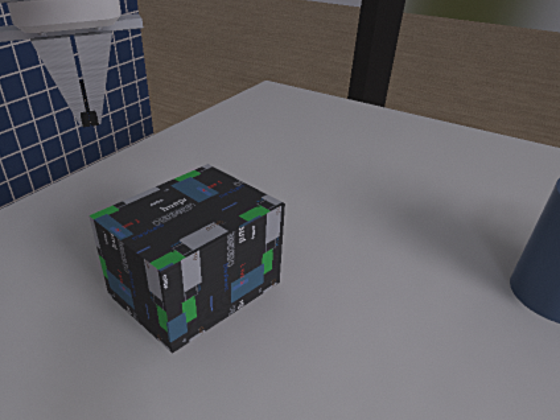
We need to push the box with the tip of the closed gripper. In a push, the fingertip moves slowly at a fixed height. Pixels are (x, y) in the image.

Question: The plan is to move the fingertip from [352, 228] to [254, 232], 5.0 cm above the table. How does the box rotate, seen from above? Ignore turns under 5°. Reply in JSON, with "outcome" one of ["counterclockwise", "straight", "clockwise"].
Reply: {"outcome": "straight"}

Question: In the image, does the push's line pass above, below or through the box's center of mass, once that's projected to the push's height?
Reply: Through it

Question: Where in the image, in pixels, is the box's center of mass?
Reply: [191, 251]
